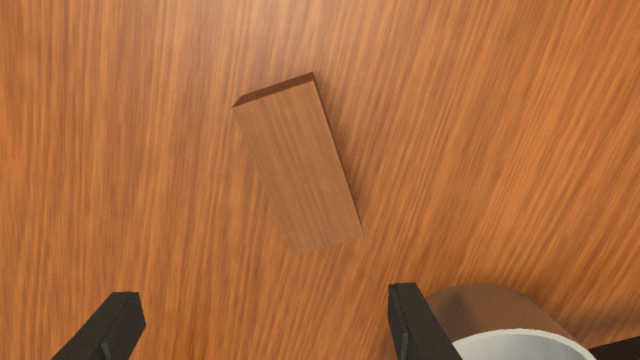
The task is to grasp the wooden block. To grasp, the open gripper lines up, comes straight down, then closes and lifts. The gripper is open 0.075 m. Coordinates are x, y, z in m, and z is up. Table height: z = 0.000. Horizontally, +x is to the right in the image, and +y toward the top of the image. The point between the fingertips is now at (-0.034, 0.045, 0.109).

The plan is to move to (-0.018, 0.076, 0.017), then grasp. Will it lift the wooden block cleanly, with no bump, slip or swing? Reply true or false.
true

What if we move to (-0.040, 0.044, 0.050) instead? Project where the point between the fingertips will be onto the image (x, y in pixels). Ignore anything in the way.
(265, 218)

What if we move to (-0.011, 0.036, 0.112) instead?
(340, 332)

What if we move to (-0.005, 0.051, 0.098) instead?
(354, 266)

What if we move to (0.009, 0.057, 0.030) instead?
(371, 174)

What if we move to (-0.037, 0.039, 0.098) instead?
(261, 297)

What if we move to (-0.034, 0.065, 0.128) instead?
(254, 290)

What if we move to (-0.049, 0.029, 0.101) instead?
(225, 327)
